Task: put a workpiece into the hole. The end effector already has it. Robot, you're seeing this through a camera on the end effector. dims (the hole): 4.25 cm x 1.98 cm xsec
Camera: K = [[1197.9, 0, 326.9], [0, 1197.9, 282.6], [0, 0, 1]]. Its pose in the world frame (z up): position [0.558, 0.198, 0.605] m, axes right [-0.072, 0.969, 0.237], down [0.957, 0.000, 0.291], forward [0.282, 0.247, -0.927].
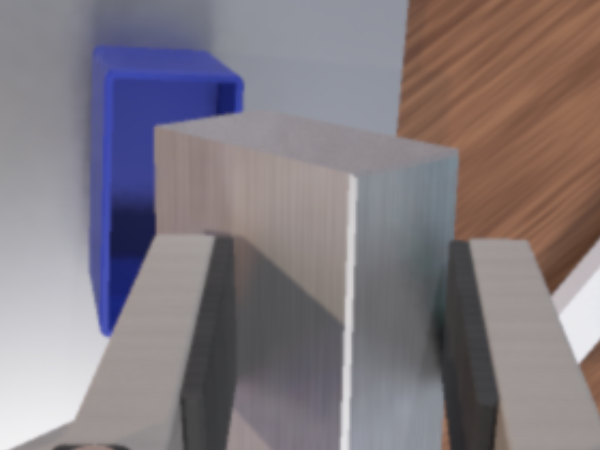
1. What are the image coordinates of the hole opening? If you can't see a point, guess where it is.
[170, 209]
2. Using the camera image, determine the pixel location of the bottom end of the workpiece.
[209, 270]
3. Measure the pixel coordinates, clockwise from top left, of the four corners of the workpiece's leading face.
[154, 129], [257, 113], [256, 390], [161, 425]
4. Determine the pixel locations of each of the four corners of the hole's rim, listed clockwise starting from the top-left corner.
[113, 77], [236, 82], [224, 329], [107, 331]
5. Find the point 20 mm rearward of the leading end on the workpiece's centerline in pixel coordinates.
[317, 307]
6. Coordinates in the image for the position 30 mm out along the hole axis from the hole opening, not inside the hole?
[195, 258]
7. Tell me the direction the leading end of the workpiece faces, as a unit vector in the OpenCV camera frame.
[-0.72, -0.24, 0.65]
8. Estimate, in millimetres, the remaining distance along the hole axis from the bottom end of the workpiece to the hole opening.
42.2 mm
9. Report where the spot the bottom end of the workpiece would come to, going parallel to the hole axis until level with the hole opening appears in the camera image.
[172, 198]
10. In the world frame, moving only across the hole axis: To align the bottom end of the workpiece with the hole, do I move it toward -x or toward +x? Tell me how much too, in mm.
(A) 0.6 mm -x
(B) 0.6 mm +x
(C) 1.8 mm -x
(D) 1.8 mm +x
D
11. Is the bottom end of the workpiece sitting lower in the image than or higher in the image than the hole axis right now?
higher
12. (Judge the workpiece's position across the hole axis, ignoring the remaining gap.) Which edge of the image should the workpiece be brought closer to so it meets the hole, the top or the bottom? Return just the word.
bottom
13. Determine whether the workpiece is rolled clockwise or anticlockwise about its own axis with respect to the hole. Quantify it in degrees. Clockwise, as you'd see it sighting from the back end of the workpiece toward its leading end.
4° anticlockwise
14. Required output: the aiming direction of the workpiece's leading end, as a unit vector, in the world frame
[0.01, -0.54, -0.84]
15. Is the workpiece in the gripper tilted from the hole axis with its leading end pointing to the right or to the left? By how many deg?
32° left
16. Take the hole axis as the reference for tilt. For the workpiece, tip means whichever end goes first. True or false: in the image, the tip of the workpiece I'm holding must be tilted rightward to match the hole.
True
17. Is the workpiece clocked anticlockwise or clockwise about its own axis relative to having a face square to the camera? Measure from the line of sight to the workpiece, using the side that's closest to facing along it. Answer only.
anticlockwise
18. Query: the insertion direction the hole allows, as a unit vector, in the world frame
[0.00, 0.00, -1.00]
